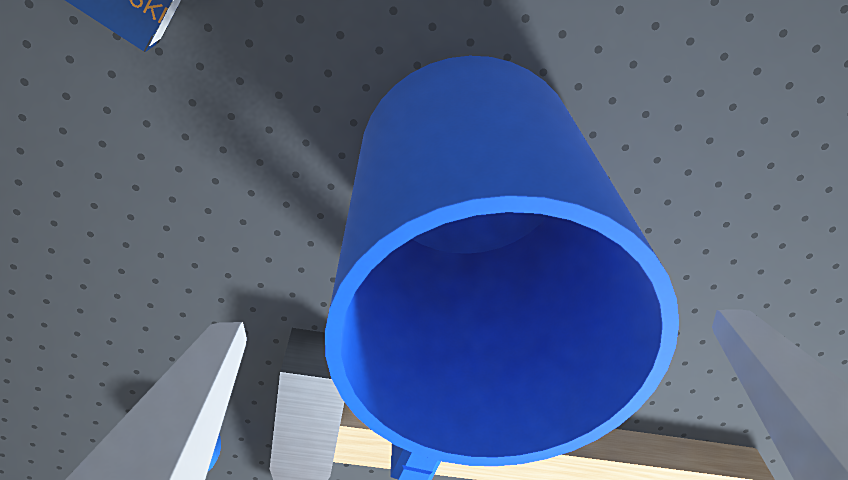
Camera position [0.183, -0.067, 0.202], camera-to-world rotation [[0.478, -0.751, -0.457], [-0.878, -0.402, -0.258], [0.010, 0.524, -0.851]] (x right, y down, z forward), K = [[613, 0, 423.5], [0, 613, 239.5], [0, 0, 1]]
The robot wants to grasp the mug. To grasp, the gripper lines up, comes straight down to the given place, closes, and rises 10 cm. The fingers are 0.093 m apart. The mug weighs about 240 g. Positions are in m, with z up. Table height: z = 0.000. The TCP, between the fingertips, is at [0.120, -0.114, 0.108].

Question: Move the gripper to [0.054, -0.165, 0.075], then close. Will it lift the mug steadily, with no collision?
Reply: No

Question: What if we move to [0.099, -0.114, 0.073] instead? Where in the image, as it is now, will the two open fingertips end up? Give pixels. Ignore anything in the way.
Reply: [248, 300] and [602, 291]

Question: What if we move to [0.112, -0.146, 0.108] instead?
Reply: [372, 411] and [799, 400]
